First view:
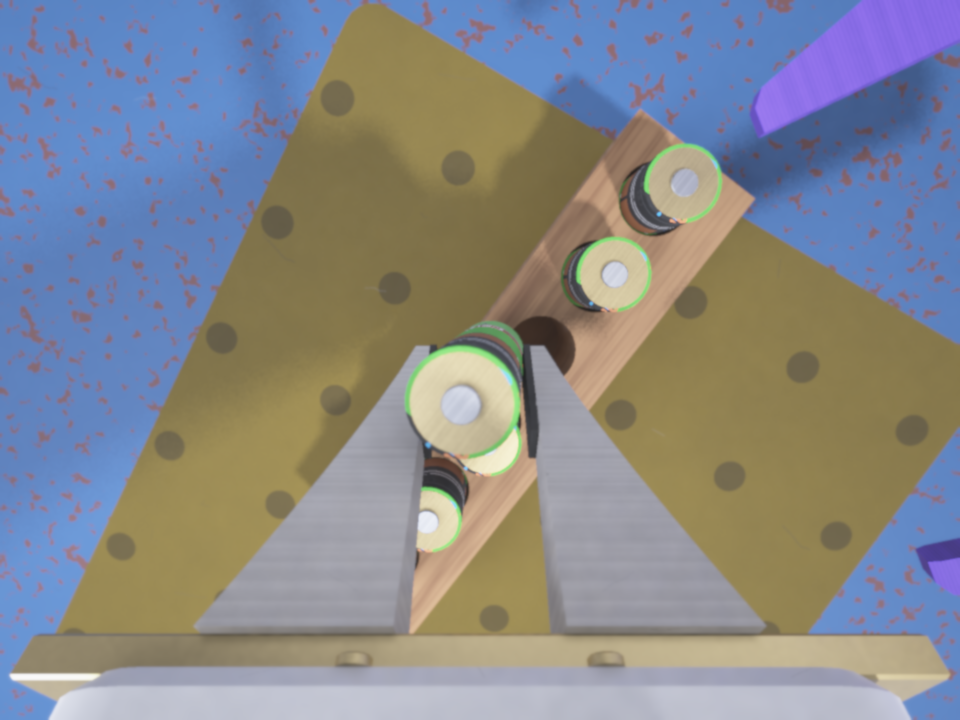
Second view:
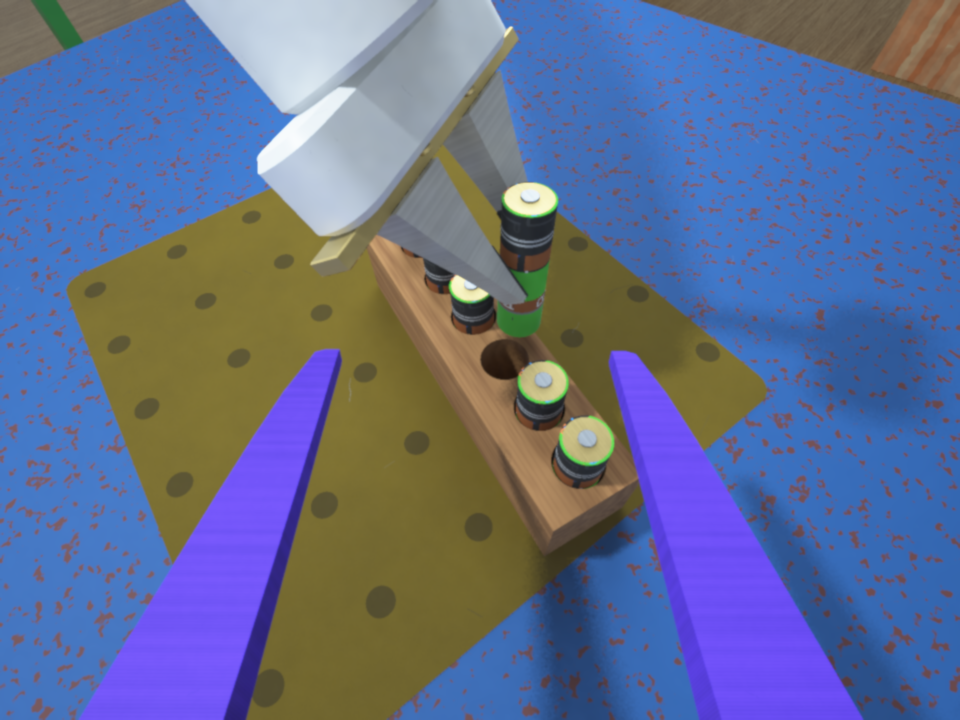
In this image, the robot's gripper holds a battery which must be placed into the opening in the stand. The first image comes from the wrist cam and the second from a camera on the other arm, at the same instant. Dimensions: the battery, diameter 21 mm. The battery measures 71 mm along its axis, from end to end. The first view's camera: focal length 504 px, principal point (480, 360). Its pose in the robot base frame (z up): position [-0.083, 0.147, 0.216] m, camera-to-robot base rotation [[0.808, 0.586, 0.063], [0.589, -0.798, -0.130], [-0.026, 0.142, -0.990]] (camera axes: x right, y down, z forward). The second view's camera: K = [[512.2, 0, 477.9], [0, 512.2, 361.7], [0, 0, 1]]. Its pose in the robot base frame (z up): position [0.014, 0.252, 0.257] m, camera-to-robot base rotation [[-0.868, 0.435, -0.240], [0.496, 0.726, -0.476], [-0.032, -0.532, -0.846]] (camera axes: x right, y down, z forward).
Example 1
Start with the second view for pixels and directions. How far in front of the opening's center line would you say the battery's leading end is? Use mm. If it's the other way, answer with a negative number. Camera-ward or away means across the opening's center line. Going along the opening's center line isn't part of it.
-15.6
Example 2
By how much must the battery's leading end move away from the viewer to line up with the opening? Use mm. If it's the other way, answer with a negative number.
-15.6
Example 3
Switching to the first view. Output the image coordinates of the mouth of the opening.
(540, 350)
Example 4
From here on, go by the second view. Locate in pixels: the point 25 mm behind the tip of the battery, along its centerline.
(522, 284)
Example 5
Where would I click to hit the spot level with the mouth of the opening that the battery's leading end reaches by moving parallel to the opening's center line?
(517, 333)
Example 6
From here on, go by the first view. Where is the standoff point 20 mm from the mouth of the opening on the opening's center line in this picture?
(546, 359)
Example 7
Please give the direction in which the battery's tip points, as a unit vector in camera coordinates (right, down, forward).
[0.10, -0.14, 0.99]
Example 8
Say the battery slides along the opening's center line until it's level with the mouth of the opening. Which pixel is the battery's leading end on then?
(490, 349)
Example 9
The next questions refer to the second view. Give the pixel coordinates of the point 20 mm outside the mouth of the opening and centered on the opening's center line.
(505, 335)
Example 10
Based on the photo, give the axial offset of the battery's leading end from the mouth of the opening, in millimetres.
10.3
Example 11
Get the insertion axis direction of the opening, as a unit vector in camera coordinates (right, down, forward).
[0.03, 0.53, 0.85]
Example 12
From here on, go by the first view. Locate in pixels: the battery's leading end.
(490, 353)
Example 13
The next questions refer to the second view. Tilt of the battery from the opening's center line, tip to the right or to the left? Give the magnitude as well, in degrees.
1° left
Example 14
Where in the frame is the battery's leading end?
(518, 320)
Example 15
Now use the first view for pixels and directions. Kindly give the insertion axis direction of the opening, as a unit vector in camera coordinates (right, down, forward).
[0.03, -0.14, 0.99]
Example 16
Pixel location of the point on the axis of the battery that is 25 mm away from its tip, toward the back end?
(483, 365)
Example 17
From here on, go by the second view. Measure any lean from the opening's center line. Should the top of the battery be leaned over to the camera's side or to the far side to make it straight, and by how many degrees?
To the camera's side, 4 degrees.
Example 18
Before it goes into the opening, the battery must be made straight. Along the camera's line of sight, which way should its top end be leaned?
Toward the camera
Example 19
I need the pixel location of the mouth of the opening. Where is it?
(504, 359)
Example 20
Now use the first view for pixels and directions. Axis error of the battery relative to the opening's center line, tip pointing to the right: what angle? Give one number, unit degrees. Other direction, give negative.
4
